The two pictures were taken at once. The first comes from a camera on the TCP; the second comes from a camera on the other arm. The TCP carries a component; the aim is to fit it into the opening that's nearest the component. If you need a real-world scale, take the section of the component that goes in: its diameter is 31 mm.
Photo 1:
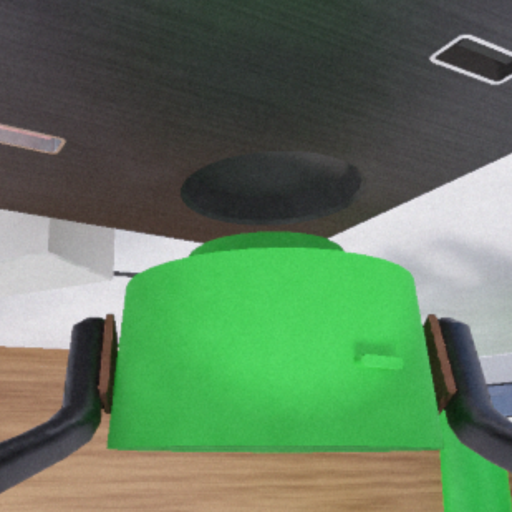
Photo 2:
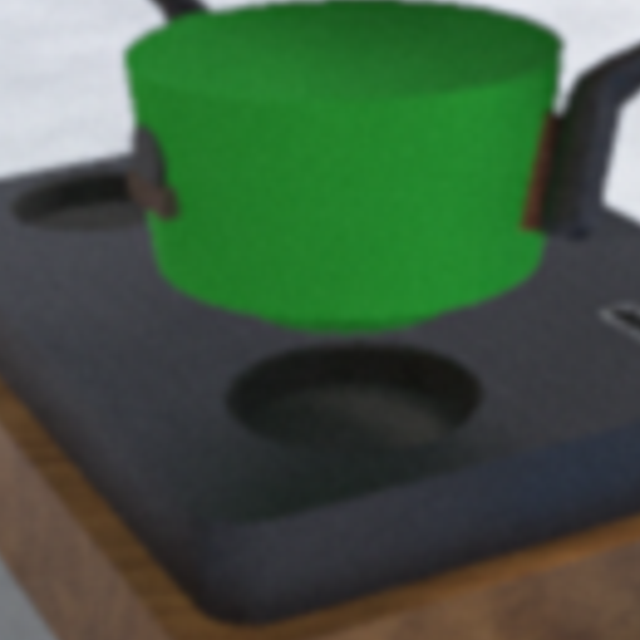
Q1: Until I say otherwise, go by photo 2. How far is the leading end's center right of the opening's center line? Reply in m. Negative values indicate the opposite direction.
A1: 0.000

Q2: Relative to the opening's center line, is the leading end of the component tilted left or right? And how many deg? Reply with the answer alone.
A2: 0.0°

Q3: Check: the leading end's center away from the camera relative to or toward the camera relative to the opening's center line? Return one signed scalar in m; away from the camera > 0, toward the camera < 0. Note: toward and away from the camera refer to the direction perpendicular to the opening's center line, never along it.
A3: +0.003

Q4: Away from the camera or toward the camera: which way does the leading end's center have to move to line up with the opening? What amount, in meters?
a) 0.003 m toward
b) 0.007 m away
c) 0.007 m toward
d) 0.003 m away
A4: a

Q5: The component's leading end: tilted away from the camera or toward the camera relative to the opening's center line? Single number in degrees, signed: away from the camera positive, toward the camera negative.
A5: 0.0

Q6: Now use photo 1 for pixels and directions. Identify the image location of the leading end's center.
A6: (265, 258)

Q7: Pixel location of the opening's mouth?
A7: (271, 193)

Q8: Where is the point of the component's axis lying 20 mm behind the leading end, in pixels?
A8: (268, 362)

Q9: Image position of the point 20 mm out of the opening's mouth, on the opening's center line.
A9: (274, 290)

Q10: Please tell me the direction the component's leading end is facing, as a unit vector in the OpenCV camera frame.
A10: [0.00, -0.97, 0.24]

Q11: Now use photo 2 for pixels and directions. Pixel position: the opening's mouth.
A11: (354, 392)

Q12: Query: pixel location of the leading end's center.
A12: (350, 291)

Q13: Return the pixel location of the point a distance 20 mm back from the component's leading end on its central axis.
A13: (346, 154)

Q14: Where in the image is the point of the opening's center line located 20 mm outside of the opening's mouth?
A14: (351, 260)

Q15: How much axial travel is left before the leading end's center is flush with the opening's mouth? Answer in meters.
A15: 0.014 m

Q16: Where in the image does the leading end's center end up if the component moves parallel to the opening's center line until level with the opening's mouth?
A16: (352, 384)

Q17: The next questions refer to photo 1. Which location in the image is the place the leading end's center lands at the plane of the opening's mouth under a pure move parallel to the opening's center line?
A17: (263, 188)

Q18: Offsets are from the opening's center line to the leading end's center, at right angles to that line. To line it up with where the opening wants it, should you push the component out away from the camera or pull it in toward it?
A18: Push out
